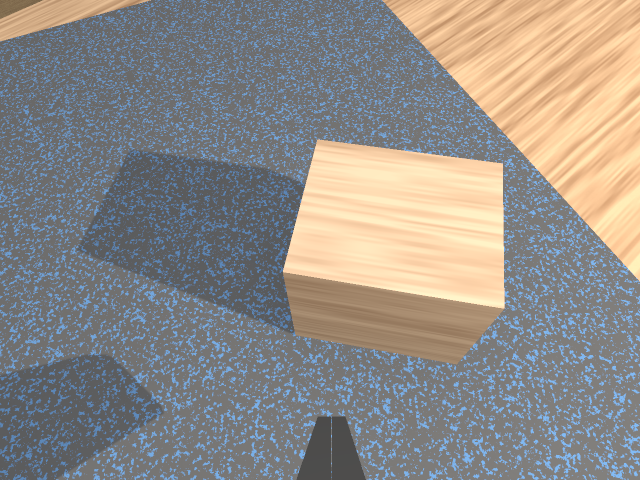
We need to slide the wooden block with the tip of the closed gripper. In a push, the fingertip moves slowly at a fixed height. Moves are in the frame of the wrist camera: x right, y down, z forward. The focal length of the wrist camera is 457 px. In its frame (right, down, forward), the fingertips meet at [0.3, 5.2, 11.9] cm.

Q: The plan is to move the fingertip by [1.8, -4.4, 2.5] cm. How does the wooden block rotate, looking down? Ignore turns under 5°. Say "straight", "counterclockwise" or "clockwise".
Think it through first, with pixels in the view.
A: The push goes from [331, 439] to [386, 267].
In the view, it goes mostly up.
The center of mass is at [390, 256]. Projected to the push's height, it's at [395, 232].
The push's line passes through the center of mass.
Pushing up, through the center of mass, slides it with almost no turn.
Answer: straight
